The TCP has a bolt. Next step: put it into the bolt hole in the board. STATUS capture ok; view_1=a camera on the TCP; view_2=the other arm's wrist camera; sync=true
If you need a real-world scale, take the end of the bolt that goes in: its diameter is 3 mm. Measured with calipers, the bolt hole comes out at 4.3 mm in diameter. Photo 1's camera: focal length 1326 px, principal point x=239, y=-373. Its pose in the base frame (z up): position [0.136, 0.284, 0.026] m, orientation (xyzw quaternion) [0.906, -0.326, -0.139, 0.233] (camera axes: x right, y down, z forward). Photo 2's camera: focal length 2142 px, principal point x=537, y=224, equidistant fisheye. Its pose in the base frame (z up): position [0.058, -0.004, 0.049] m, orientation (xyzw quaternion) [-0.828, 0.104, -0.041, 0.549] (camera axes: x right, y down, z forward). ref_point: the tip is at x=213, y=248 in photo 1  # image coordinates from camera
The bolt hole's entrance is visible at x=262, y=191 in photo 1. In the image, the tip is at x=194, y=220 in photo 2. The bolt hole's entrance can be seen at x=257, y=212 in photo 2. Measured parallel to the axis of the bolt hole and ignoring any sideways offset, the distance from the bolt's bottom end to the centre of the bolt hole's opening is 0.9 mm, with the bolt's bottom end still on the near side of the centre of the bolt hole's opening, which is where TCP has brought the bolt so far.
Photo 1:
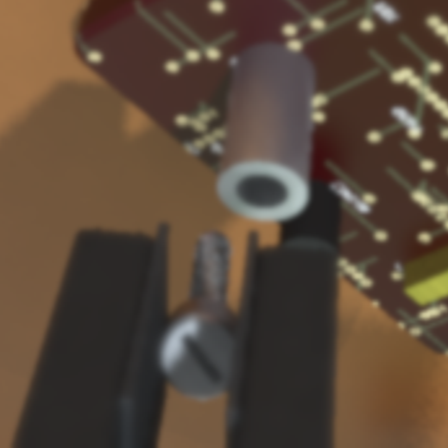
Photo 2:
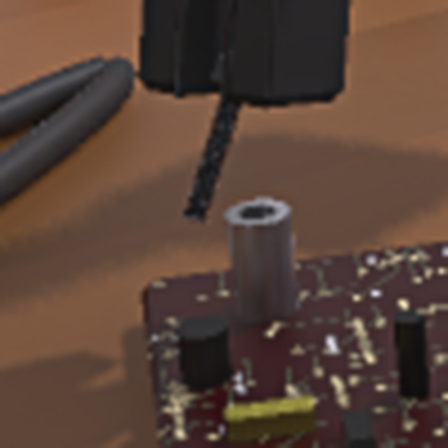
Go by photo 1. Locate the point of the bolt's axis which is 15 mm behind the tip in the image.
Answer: x=204, y=334
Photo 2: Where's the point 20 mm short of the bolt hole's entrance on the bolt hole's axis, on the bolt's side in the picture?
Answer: x=240, y=42
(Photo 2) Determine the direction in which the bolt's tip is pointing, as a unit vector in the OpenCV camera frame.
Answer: [-0.28, 0.95, -0.10]
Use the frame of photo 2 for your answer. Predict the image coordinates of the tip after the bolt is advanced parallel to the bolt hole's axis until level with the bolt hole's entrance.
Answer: x=195, y=228
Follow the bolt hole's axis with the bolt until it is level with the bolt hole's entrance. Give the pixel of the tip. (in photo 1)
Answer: x=214, y=238
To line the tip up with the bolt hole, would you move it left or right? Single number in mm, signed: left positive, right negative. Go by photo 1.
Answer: -3.4
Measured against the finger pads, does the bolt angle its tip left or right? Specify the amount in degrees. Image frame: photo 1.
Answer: Left, 3 deg
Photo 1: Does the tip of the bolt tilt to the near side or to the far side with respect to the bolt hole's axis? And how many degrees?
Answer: Far side, 35 deg
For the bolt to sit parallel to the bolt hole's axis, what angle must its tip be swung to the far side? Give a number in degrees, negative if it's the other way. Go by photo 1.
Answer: -35
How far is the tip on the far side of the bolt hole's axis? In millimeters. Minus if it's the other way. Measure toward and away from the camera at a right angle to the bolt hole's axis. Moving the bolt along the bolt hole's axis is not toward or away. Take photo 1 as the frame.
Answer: 6.8
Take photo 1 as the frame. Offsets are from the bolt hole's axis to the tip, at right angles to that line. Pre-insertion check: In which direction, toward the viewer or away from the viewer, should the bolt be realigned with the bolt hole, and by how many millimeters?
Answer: Toward the viewer, 6.8 mm
